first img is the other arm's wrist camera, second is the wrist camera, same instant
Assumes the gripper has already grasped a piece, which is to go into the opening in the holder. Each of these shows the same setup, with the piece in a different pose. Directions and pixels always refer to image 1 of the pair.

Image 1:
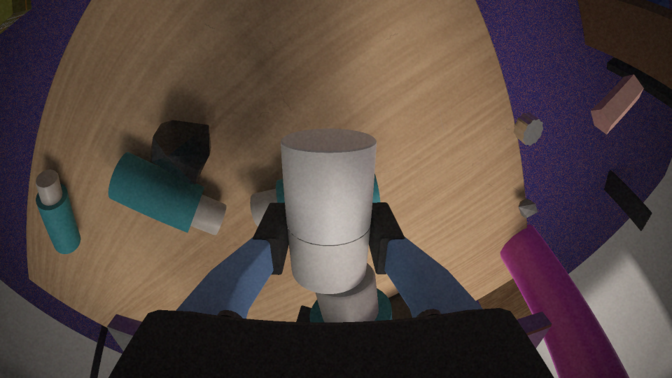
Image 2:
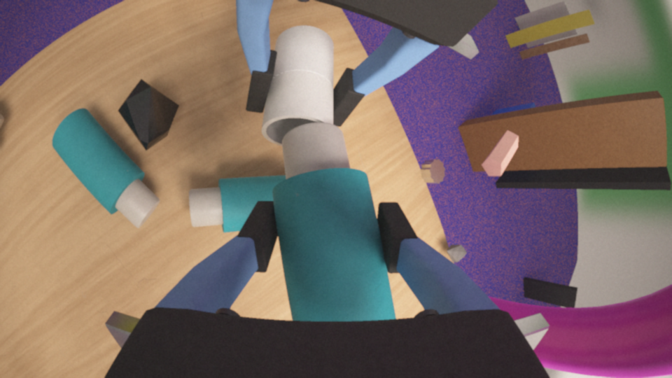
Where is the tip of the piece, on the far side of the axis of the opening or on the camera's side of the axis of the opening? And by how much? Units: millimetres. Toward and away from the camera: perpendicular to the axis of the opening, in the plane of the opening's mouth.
Camera's side, 3.1 mm
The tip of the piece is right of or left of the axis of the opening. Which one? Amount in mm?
Right, 6.6 mm
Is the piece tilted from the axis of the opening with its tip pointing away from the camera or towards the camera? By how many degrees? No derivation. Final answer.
Away, 3°

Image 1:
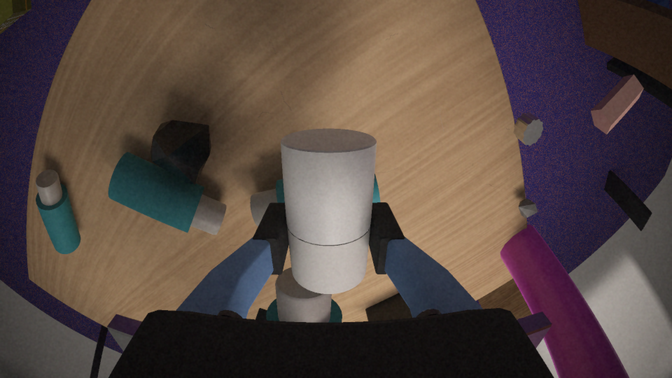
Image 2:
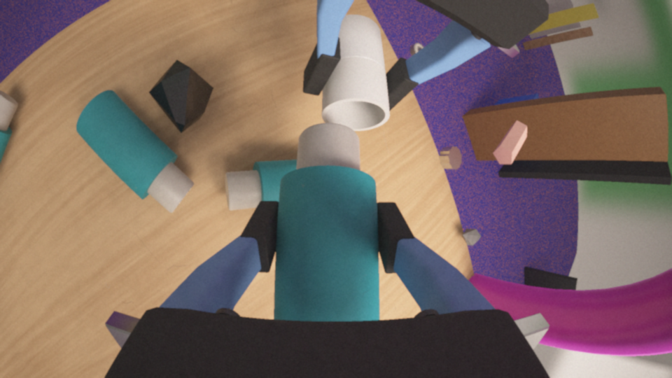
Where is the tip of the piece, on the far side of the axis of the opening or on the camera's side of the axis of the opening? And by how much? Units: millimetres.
Far side, 4.7 mm
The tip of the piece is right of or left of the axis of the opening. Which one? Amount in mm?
Left, 12.1 mm
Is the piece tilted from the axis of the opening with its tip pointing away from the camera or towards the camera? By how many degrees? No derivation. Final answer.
Away, 7°

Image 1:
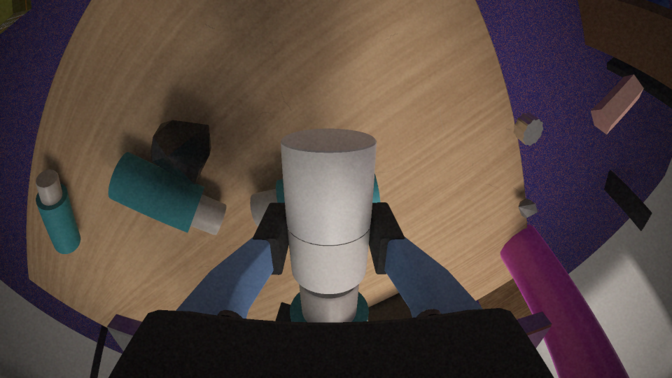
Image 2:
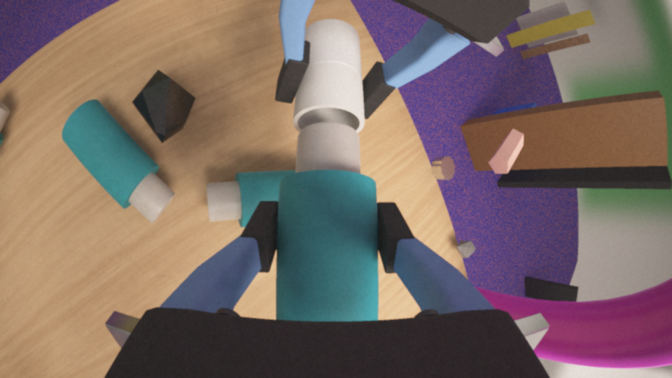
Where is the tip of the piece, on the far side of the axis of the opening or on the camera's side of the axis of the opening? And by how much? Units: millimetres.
0.0 mm
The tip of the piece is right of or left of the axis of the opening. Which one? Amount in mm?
0.0 mm
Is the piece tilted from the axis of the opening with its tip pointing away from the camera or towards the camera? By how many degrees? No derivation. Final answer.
0°
